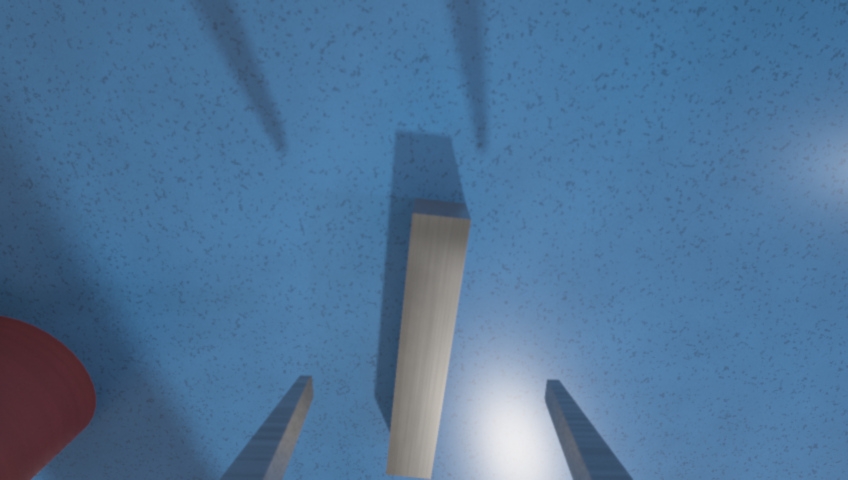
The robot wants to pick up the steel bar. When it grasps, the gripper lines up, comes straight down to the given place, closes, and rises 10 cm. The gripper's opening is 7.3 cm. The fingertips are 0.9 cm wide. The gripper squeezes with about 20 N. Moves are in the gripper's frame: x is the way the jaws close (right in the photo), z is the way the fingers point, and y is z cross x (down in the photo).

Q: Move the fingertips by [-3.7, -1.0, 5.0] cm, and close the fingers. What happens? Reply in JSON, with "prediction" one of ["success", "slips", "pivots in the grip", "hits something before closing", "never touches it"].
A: {"prediction": "hits something before closing"}

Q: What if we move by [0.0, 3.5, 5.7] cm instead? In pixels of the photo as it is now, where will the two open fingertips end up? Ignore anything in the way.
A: [353, 362] and [505, 364]

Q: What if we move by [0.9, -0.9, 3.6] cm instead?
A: [358, 302] and [545, 304]

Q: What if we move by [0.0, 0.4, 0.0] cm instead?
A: [313, 395] and [544, 398]

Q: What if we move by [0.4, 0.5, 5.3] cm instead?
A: [357, 313] and [521, 315]

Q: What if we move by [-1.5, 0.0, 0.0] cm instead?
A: [266, 384] and [498, 387]

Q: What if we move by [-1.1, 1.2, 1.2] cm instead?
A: [295, 389] and [502, 393]

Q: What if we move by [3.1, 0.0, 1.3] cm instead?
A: [412, 360] and [625, 363]
